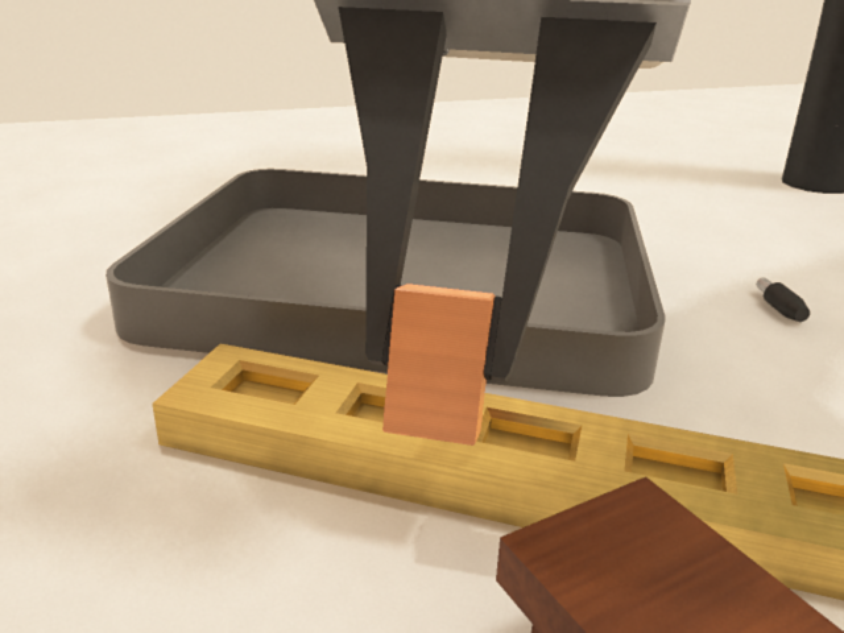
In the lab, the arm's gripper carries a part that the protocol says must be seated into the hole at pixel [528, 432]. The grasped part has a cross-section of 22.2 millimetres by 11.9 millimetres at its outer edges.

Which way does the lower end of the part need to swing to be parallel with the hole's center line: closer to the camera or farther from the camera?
farther
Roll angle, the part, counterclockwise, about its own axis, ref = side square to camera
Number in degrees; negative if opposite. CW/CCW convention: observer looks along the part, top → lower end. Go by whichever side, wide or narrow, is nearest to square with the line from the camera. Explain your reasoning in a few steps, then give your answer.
Across its lower end, its midline runs from [390, 426] to [475, 439]
Square to the camera, that would run from [389, 428] to [475, 437]
So it's rolled about 8° clockwise
So: -8
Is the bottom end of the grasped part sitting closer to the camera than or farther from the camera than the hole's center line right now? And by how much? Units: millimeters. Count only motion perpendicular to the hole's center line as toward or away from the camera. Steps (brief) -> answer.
Lower end at [432, 432], hole at [528, 432]
Gap along the axis ≈ 13.7 mm
Pushed straight in, it lands at [430, 477]
Its miss has a component of 53.6 px closer to the camera
Scale that way ≈ 2.34 px/mm
Offset = 53.6 / 2.34 = 22.9 mm
So: closer, 22.9 mm
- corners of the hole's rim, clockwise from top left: [491, 411], [574, 427], [568, 455], [481, 438]
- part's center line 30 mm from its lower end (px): [444, 310]
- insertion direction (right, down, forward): [-0.03, 0.89, 0.45]
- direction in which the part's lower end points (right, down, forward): [-0.10, 0.99, 0.14]
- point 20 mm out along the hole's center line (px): [535, 370]
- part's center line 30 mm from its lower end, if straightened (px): [437, 322]
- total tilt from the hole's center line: 19 degrees
